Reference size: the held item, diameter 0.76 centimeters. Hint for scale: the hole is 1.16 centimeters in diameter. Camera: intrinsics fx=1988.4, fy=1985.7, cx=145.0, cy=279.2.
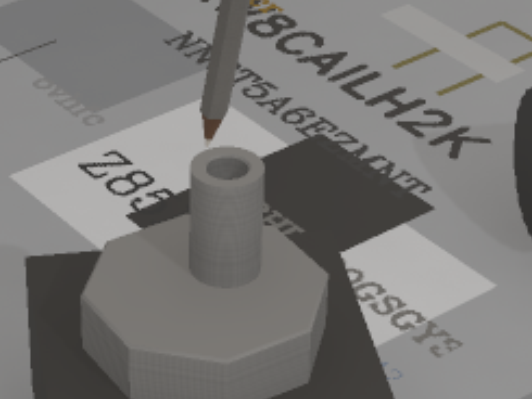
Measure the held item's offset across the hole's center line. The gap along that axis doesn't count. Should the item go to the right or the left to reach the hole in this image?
The right

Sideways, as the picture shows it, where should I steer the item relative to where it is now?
Further right

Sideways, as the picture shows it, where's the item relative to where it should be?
Too far left

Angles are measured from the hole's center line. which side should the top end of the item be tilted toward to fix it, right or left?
left

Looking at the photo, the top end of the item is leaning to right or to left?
right

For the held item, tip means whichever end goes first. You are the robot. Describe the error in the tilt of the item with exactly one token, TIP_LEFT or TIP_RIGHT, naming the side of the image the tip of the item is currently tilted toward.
TIP_LEFT

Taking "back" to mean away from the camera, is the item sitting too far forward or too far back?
too far forward

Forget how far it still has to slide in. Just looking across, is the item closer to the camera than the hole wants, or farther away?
closer

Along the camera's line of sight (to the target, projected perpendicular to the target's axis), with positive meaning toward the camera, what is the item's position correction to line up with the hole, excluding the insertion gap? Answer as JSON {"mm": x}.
{"mm": -8.9}

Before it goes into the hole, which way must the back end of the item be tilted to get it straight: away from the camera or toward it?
The back end must be tilted 10° away from the camera.
